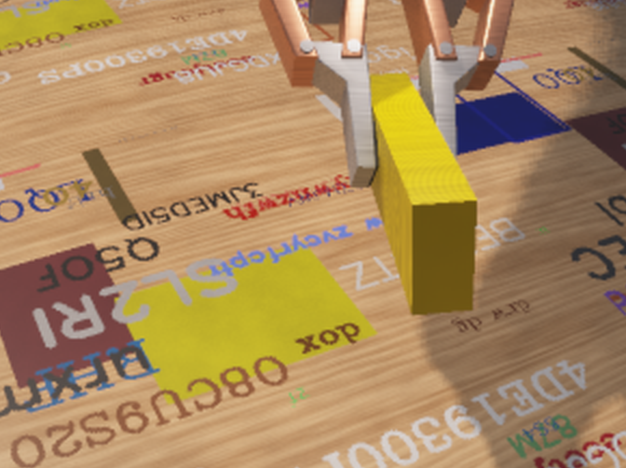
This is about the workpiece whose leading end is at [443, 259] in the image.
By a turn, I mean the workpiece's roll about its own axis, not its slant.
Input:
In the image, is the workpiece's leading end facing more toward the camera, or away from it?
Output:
Toward
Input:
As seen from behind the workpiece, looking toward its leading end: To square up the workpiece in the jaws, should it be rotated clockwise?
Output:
No
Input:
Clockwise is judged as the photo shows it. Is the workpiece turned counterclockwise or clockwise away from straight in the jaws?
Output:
Counterclockwise
